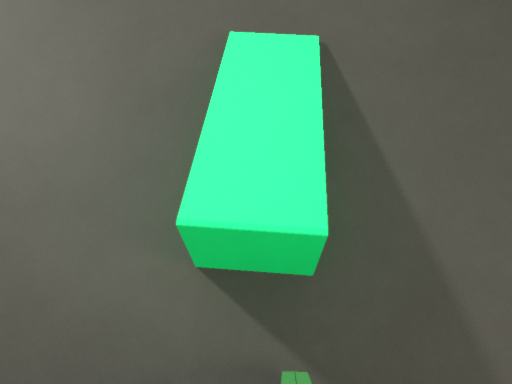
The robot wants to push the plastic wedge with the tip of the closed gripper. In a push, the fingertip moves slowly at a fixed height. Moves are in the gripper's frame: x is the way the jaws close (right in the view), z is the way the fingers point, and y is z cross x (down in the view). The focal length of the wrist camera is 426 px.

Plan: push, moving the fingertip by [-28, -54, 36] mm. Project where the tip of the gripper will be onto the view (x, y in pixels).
[219, 198]

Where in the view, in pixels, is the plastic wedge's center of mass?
[262, 154]

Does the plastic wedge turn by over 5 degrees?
Yes
